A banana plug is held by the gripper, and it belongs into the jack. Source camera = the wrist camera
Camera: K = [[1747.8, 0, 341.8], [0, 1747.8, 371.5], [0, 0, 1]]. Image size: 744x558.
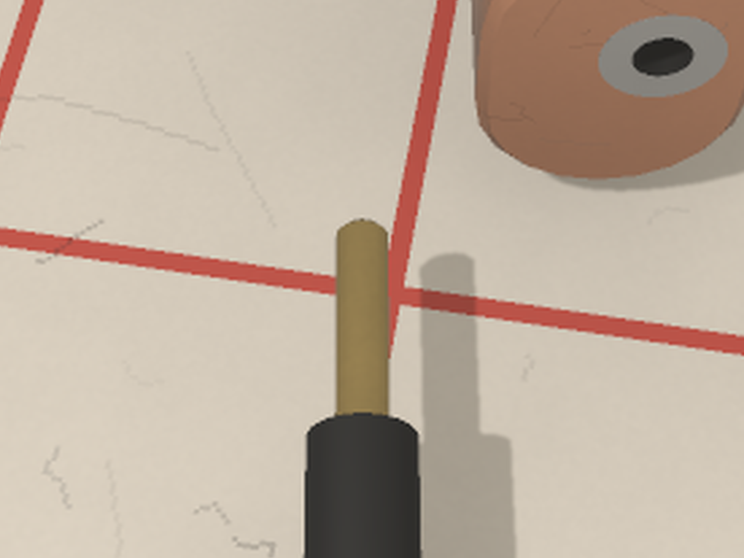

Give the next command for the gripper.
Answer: Shift the banana plug 23 mm right and 5 mm towards the camera. Then guide it straight in.
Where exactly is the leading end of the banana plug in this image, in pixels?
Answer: (362,228)
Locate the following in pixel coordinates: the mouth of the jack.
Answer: (662,57)
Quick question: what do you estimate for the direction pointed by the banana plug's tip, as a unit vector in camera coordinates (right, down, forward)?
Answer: [0.00, -0.88, 0.48]
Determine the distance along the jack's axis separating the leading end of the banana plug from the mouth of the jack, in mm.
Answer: 10 mm
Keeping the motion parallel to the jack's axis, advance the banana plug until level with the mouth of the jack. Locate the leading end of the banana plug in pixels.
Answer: (362,120)
